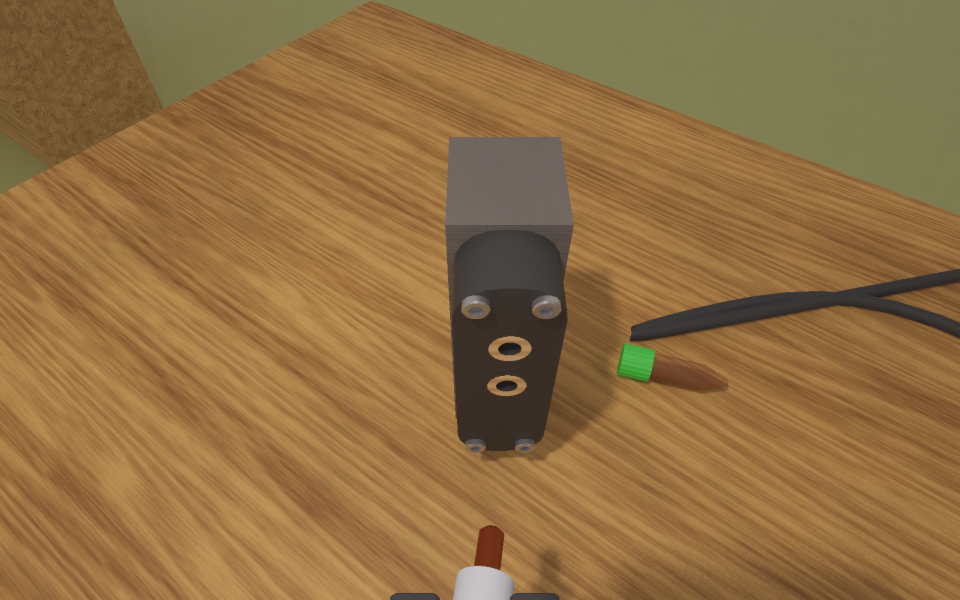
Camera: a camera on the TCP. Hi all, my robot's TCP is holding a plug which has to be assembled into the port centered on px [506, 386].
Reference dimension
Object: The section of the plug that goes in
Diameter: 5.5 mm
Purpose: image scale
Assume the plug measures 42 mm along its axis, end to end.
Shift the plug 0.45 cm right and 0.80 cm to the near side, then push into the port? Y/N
No. That move goes the wrong way. Tilt the plug's back end 8 degrees right and 12 degrees to the far side, pivoting on its tip. Shift the plug 0.45 cm right and 0.80 cm to the far side. Then guide it straight in.
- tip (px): (492, 530)
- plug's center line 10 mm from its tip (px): (486, 575)
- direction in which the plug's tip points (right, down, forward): [0.15, -0.63, 0.77]
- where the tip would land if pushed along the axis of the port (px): (489, 370)
